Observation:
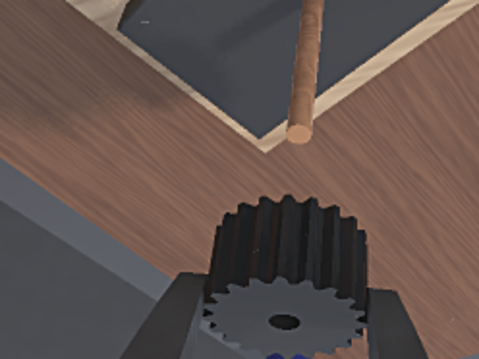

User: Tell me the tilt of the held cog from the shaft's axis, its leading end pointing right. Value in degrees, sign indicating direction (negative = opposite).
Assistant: -0.8
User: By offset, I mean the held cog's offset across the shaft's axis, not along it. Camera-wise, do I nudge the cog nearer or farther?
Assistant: nearer
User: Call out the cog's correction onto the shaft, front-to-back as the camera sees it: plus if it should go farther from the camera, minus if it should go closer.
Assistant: -3 mm
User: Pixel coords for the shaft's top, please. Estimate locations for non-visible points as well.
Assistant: [298, 134]
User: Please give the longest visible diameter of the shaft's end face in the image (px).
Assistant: 25 px
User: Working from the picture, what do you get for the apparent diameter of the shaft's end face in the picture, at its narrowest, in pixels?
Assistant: 19 px
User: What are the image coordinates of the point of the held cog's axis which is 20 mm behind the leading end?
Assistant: [284, 320]
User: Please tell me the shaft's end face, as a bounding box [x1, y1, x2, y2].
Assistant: [286, 124, 311, 144]
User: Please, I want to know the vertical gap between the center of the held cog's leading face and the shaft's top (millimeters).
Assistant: 33 mm
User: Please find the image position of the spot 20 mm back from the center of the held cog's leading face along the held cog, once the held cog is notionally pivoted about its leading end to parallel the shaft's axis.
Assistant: [283, 318]
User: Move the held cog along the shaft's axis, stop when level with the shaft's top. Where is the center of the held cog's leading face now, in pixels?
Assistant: [301, 143]
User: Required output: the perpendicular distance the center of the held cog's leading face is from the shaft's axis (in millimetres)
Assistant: 3 mm
